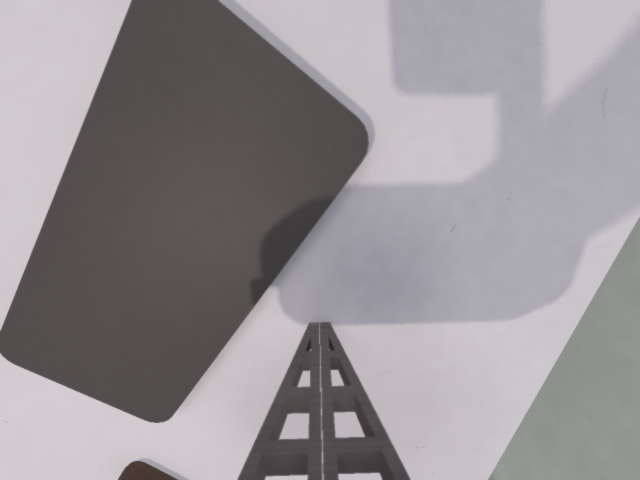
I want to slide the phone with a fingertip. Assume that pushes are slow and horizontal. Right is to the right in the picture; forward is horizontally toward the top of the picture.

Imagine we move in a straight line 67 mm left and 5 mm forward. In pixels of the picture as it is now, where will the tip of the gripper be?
(163, 318)

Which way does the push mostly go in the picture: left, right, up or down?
left

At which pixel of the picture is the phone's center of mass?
(167, 255)

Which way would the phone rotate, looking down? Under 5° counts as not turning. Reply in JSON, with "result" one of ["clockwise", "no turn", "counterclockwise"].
{"result": "clockwise"}
